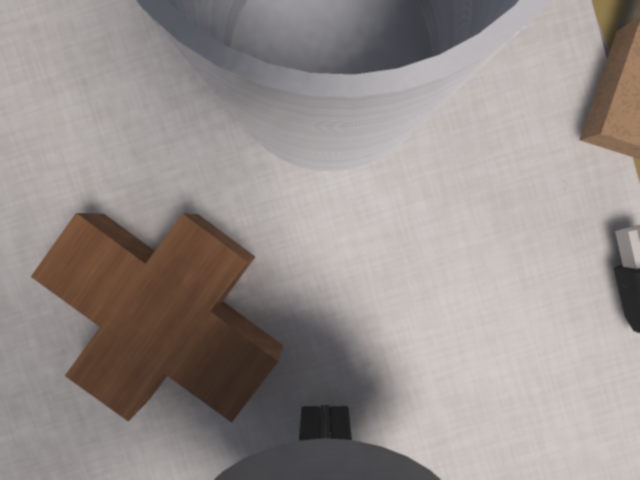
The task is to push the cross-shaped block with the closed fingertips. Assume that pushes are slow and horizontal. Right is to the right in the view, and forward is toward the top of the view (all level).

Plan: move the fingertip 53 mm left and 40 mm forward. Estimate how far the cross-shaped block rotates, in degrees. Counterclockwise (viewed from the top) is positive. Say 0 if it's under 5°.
0
